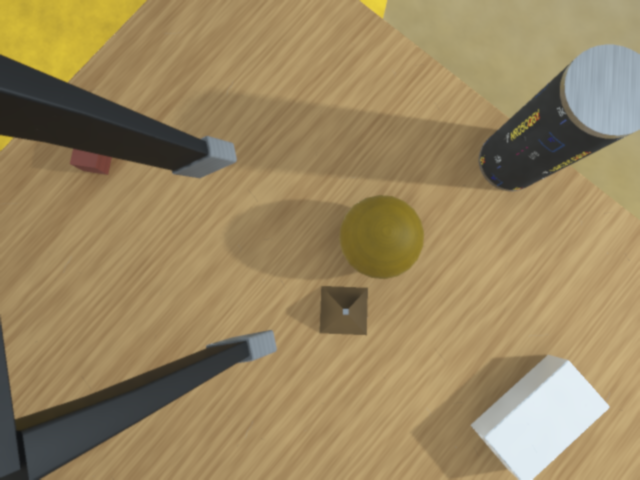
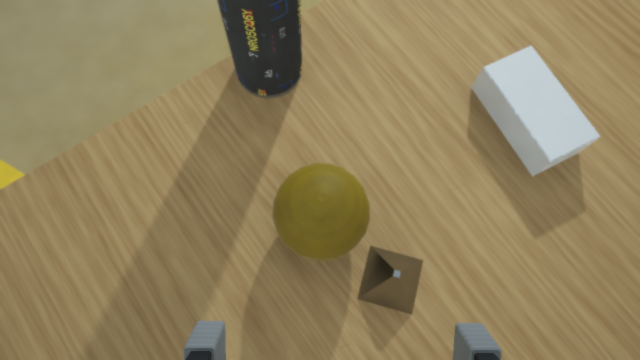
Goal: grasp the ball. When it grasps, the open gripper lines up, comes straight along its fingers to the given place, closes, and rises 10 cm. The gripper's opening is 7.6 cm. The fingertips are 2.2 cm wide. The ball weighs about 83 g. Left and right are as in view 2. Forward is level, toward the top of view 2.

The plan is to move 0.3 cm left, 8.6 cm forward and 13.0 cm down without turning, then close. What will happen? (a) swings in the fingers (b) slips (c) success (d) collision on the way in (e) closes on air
c

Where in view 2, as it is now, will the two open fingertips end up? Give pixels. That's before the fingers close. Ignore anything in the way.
(262, 212) and (379, 214)
